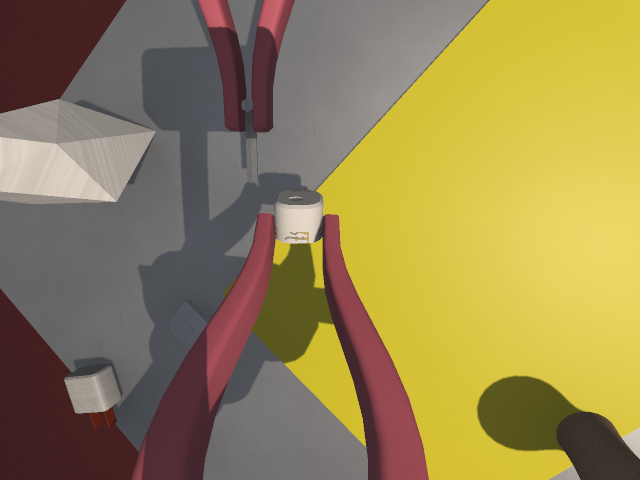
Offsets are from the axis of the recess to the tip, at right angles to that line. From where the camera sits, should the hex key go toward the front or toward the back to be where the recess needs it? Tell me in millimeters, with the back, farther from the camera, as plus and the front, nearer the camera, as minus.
-28.7 mm
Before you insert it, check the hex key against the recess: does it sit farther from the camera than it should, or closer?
Farther
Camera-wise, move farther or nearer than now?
Nearer
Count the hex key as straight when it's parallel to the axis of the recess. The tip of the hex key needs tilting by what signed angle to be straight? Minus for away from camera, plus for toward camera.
-7°
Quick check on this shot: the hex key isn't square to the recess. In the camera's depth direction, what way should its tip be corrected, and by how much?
Away from the camera, 7°
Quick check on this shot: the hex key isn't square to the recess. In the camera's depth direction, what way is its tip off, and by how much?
Toward the camera, 7°
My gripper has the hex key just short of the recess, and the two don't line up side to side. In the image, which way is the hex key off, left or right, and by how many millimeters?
Left, 18.6 mm
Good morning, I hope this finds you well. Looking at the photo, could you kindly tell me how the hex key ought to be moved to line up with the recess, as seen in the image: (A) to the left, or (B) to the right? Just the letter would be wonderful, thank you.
B
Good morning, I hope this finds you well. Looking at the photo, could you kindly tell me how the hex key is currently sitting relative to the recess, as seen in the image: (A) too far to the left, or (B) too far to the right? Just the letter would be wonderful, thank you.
A
